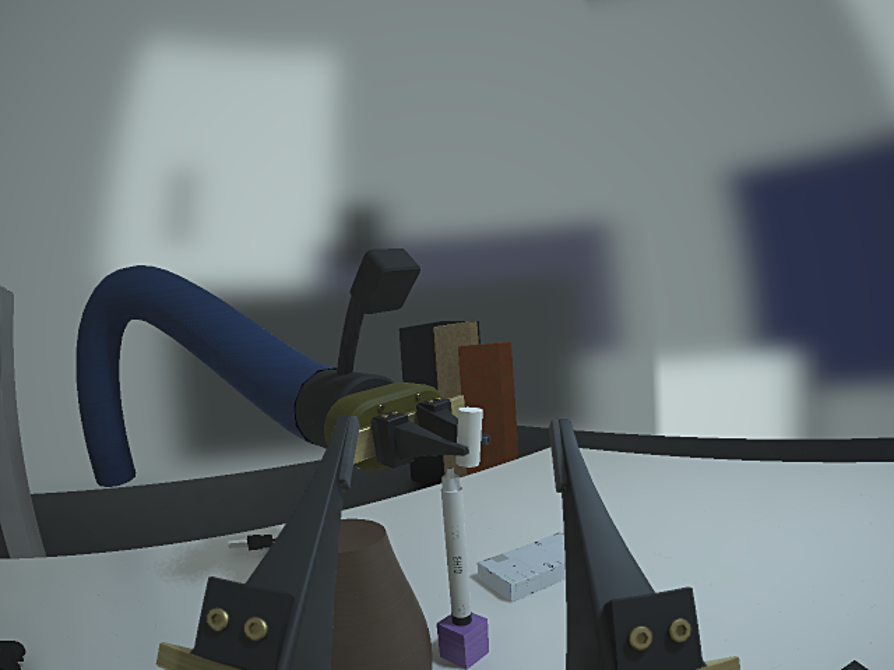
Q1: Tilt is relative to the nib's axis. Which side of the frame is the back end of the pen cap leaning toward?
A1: Right
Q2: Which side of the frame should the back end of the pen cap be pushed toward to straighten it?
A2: Left
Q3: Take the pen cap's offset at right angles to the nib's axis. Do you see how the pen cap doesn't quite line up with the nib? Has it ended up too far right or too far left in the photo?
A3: It's ended up too far right.
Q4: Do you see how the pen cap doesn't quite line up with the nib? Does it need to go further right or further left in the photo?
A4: It needs to go further left.
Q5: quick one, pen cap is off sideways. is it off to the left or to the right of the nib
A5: to the right
